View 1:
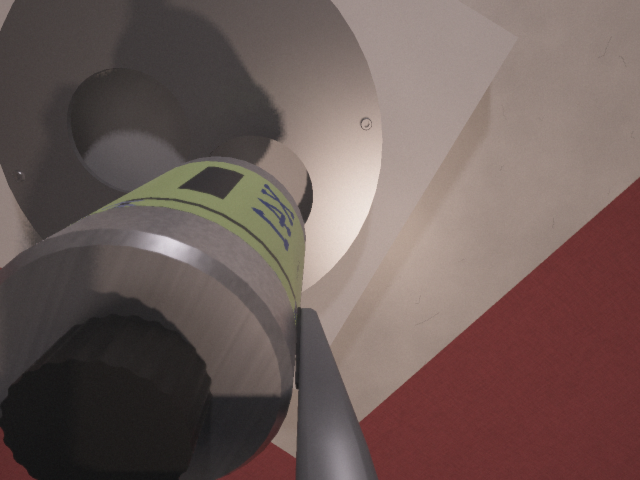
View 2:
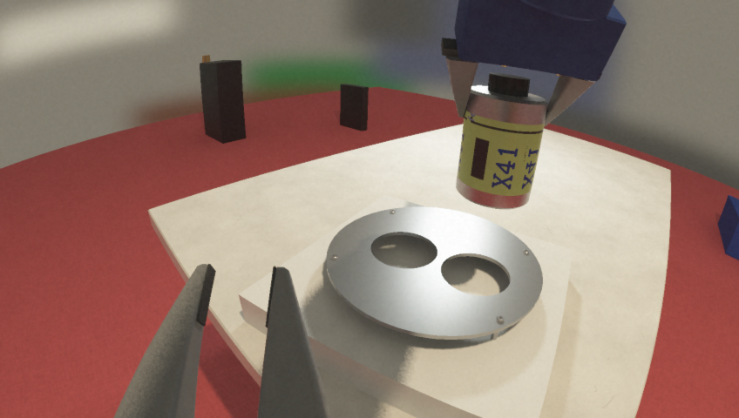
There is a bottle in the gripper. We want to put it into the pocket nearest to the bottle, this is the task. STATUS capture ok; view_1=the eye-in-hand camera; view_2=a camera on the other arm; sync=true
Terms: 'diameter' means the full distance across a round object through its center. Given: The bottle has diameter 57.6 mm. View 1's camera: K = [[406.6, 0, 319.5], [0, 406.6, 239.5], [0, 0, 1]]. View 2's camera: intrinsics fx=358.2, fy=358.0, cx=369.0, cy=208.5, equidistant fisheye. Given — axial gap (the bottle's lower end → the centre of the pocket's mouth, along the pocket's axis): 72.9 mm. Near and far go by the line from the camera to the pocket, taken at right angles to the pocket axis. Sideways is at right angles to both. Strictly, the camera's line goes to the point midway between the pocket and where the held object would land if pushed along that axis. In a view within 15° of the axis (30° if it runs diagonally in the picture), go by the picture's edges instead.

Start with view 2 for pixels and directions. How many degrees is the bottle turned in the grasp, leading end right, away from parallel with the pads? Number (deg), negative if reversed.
0
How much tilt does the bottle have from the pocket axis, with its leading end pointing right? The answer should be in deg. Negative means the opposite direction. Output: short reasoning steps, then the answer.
Leading end at (492,193)
50 mm back along its center line: (502,129)
If it were straight, that would be at (502,129)
The difference has a component of 0.2 px right
At about 1.39 px/mm, that's 0.2 / 1.39 = 0.1 mm
Its tail end leans asin(0.1 / 50) = 0° that way
So: 0
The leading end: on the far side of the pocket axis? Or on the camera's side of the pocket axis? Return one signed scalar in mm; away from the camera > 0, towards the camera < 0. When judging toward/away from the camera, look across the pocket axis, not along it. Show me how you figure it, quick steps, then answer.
View 2: leading end at (492,193), pocket at (475,272)
View 1: leading end at (225,237), pocket at (255,195)
Let g be the gap along the axis, d the offset away from view 2's camera, and s the offset to the right in view 2
s ≈ -0.2 mm
In view 2 it looks 61.2 mm out along the axis: 0.82 g + 0.57 d = 61.2
In view 1 it looks 18.2 mm out along the axis: 0.28 g - 0.92 d - 0.28 s = 18.2
Solving: g = 72.9 mm, d = 2.5 mm
So: 2.5
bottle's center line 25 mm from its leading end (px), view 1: (206,265)
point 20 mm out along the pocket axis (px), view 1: (248,205)
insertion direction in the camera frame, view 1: [0.00, -0.34, 0.94]
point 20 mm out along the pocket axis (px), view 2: (480,253)
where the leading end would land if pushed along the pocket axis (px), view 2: (475,271)
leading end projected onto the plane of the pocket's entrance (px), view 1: (255,190)
